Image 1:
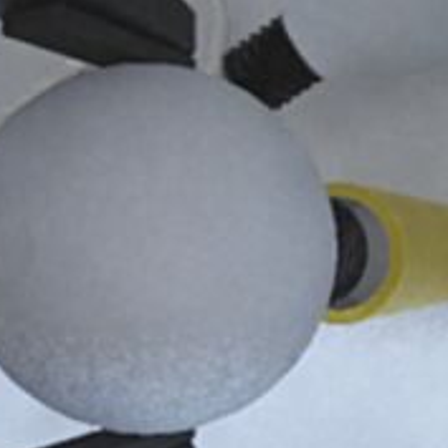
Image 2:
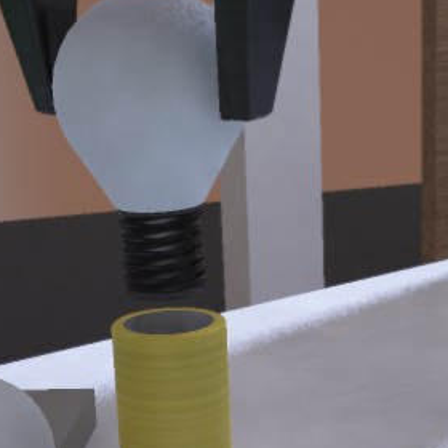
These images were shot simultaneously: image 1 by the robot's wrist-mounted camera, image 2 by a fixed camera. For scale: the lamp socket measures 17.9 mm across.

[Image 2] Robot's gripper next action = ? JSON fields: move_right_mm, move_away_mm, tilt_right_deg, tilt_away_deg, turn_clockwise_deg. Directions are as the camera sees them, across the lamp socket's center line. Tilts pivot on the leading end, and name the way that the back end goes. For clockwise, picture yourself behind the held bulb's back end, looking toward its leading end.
{"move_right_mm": 0.3, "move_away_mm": -0.1, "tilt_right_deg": 1, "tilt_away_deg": 1, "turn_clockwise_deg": 0}
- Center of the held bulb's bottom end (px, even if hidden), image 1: (318, 251)
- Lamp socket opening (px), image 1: (335, 253)
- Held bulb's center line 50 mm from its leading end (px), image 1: (73, 249)
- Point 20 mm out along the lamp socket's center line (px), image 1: (276, 253)
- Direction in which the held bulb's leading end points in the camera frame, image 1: [0.42, -0.03, 0.91]
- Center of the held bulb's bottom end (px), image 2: (165, 289)
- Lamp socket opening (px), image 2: (168, 322)
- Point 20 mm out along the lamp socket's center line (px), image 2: (163, 221)
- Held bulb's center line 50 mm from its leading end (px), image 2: (147, 25)
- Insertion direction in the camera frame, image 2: [0.05, 0.95, 0.29]
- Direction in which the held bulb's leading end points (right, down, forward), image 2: [0.06, 0.95, 0.31]
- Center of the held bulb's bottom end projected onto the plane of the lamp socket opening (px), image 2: (167, 321)
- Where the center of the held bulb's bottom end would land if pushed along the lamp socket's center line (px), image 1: (335, 251)
